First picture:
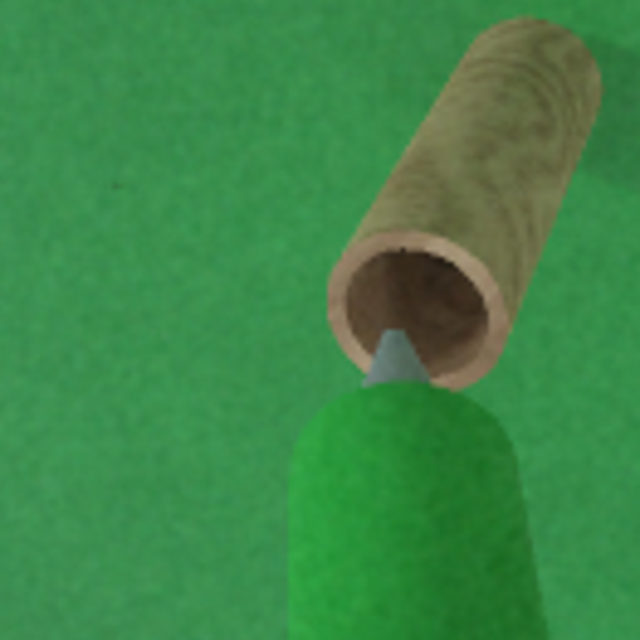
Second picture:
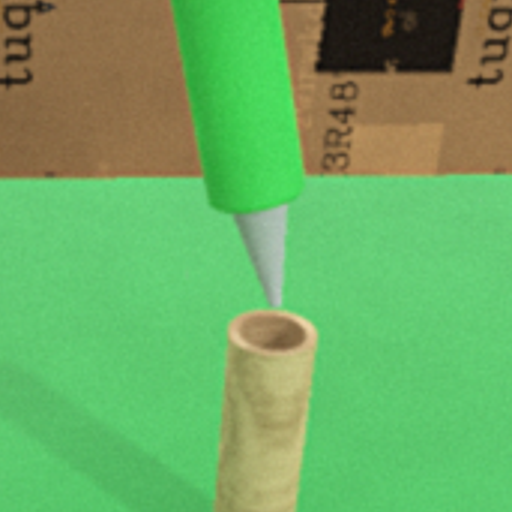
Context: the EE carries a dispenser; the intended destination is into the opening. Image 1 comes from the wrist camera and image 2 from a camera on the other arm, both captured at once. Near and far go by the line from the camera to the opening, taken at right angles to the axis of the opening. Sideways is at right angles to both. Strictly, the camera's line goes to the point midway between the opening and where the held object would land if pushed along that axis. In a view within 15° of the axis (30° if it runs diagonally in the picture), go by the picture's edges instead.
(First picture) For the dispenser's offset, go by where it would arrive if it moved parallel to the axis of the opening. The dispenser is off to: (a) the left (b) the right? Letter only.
a

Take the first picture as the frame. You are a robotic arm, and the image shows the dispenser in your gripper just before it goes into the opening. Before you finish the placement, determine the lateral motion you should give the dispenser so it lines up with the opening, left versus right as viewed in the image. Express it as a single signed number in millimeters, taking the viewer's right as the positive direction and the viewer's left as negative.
+0.7 mm

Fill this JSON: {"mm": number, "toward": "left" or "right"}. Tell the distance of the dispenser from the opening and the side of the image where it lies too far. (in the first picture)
{"mm": 0.7, "toward": "left"}

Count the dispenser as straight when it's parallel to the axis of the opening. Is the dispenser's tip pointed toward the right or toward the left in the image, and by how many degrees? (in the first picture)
Toward the left, 14°

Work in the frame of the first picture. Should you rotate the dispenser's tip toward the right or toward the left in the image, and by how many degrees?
Toward the right, 14°

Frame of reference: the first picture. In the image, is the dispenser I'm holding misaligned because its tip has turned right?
No
